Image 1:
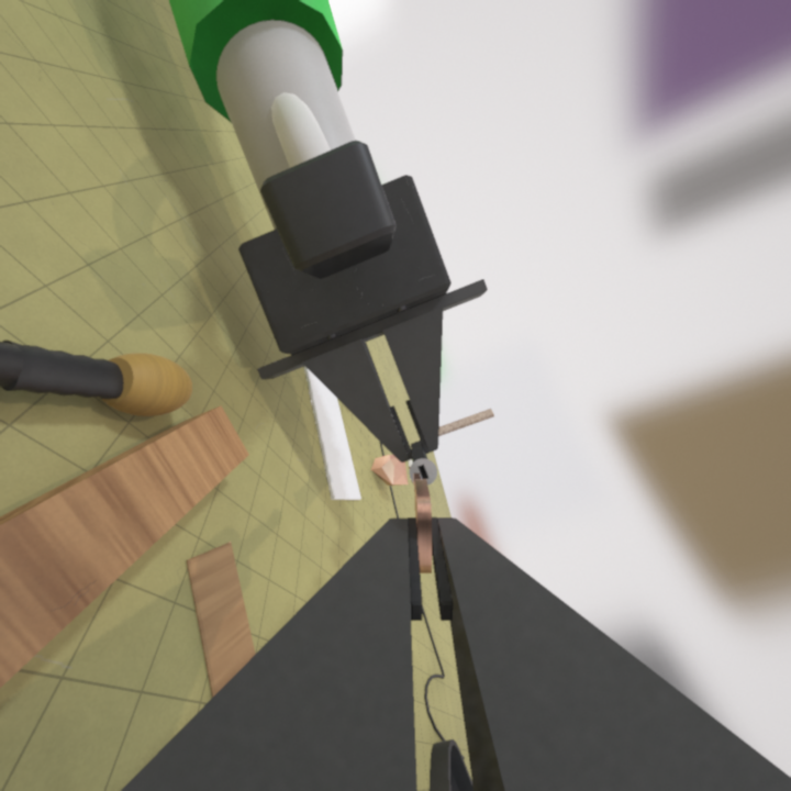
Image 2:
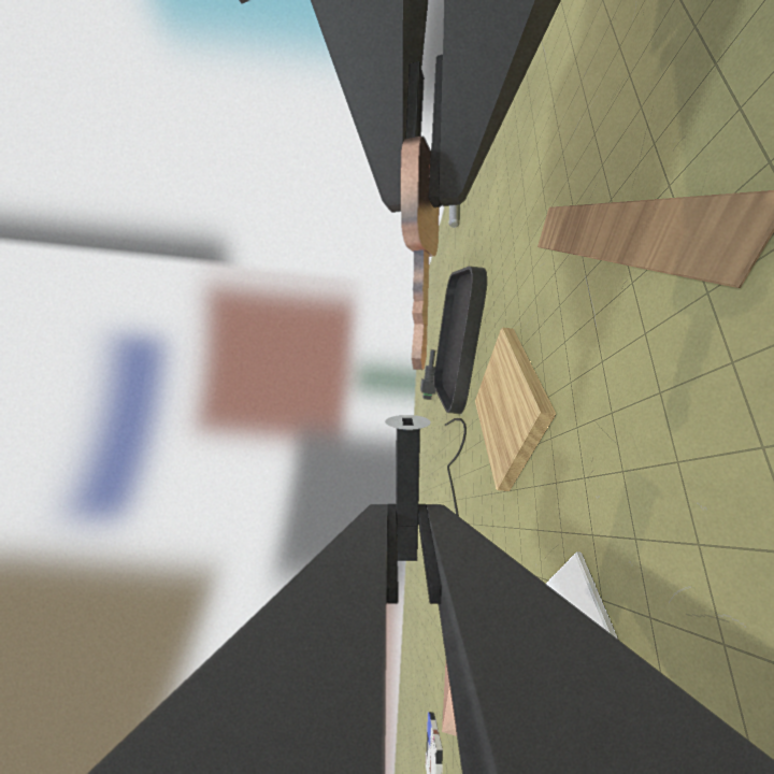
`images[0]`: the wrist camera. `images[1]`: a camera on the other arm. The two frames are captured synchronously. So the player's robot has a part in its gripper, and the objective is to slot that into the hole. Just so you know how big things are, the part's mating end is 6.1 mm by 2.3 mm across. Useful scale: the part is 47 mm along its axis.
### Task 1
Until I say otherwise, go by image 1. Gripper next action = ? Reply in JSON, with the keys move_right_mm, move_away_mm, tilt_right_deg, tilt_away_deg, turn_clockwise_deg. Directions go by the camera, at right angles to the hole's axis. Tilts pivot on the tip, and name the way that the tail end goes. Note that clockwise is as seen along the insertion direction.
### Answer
{"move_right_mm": 3.0, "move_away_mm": 3.2, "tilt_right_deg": 0, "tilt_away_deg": 0, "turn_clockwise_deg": -20}
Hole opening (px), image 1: (423, 472)
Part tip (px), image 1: (416, 477)
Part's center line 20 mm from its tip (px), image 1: (419, 498)
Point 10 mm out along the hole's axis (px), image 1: (424, 480)
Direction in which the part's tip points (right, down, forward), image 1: [0.02, -0.09, 1.00]
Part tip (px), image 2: (418, 369)
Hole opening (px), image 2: (407, 421)
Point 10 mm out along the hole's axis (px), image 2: (408, 384)
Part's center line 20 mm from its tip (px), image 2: (420, 283)
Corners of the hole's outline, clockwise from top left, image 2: (401, 417), (412, 417), (413, 425), (402, 425)
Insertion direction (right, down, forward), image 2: [0.00, 0.98, 0.21]
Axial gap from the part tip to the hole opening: 14.6 mm
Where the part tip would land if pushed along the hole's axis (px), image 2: (417, 426)
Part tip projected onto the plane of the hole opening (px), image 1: (415, 466)

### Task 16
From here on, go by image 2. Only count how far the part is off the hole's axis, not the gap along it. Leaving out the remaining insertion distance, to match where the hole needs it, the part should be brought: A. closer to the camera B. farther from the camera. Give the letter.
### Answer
B

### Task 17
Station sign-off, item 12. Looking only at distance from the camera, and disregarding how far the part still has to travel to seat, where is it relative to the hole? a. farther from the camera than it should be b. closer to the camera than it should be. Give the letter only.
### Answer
b
